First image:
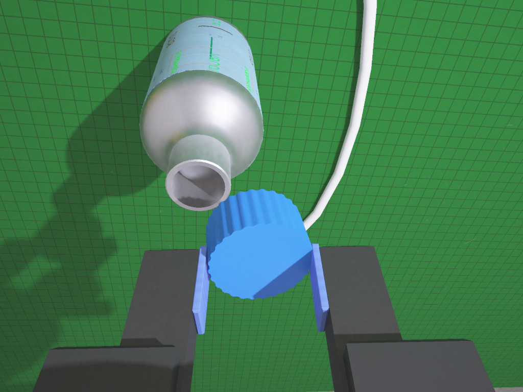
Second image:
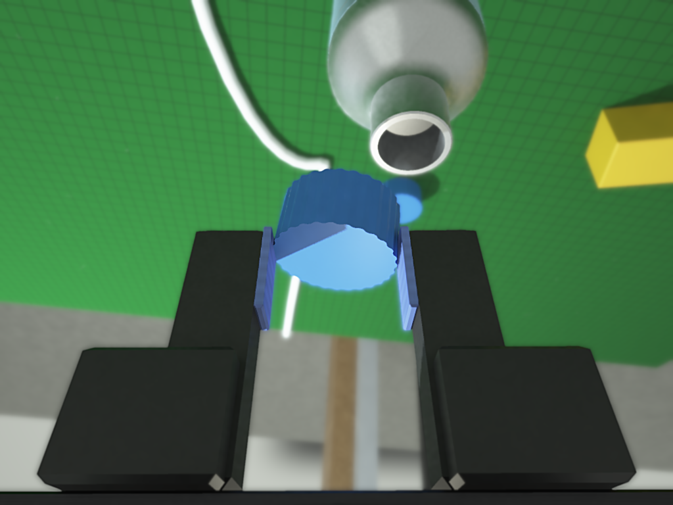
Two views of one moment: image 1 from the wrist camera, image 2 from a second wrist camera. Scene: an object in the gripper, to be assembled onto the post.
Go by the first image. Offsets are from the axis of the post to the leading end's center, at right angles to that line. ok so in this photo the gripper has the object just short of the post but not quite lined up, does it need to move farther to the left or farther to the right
farther to the left
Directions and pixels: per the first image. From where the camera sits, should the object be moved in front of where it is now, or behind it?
behind
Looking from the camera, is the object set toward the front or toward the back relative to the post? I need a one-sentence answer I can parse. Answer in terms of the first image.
It is set toward the front.
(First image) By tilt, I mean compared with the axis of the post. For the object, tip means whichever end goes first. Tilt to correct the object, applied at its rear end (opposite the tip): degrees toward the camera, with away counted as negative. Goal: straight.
-3.0°
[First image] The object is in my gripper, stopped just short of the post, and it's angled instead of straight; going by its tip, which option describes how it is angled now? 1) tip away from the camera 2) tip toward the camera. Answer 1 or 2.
1
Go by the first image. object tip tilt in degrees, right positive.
-4.2
